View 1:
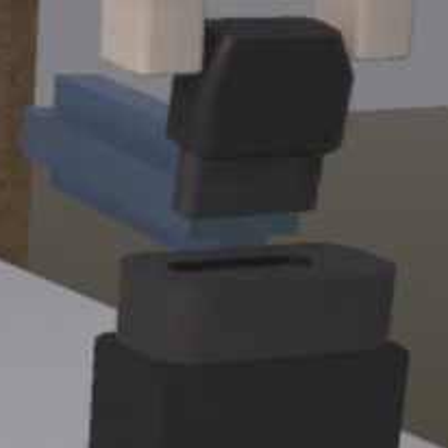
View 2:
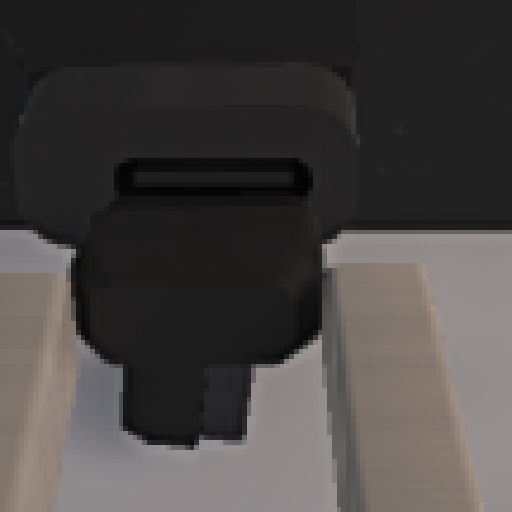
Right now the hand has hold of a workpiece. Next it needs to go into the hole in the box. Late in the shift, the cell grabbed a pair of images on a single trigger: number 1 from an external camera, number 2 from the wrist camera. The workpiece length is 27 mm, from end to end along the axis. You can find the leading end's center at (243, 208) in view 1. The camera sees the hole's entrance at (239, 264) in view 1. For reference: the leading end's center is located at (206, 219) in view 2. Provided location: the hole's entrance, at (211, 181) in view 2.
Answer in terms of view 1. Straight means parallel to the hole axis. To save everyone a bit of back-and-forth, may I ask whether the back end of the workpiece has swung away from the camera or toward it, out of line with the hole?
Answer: Toward

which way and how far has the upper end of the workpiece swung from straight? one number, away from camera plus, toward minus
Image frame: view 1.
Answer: -8°

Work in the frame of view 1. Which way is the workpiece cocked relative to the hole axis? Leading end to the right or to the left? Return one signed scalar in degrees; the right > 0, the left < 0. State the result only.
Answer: -4

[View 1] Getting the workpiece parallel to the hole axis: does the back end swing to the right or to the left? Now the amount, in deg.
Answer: left, 4 deg
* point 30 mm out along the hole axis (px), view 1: (255, 59)
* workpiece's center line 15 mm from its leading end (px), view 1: (259, 110)
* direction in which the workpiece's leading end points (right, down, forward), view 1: [-0.15, 0.85, 0.50]
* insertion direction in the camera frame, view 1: [-0.08, 0.92, 0.38]
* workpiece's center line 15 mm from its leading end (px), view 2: (199, 273)
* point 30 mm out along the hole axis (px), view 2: (194, 327)
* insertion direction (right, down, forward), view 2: [0.11, -0.55, 0.83]
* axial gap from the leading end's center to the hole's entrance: 0.008 m
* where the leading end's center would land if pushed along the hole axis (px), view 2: (211, 183)
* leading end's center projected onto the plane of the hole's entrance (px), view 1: (239, 263)
